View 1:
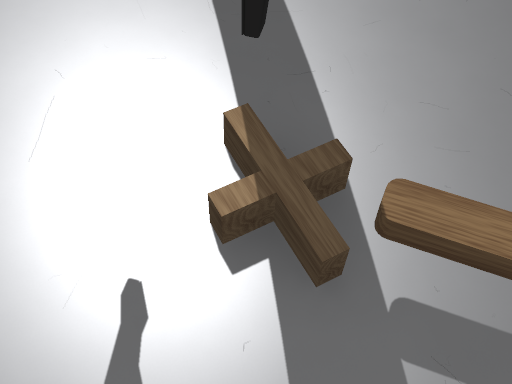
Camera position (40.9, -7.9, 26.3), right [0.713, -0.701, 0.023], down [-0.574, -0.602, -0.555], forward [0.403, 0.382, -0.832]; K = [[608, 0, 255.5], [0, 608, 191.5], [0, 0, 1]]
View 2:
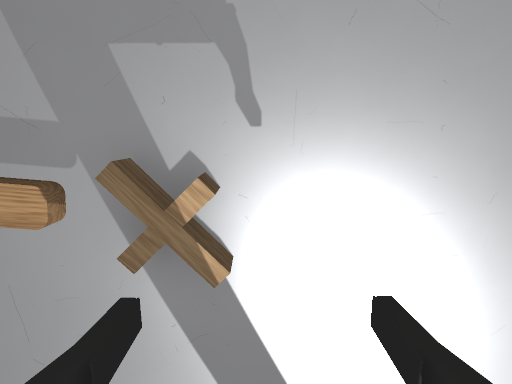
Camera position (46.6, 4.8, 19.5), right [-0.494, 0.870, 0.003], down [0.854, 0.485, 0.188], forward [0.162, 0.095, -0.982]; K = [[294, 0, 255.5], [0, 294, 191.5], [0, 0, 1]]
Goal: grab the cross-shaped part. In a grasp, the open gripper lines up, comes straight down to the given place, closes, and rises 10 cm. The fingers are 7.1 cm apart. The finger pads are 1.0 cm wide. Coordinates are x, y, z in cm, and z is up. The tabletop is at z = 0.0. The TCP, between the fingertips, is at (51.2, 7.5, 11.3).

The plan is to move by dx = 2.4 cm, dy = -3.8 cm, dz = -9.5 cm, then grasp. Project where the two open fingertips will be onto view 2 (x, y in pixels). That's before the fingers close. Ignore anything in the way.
(128, 226) and (241, 225)

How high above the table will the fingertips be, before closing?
1.8 cm

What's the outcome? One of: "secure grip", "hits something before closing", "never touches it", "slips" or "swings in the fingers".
secure grip
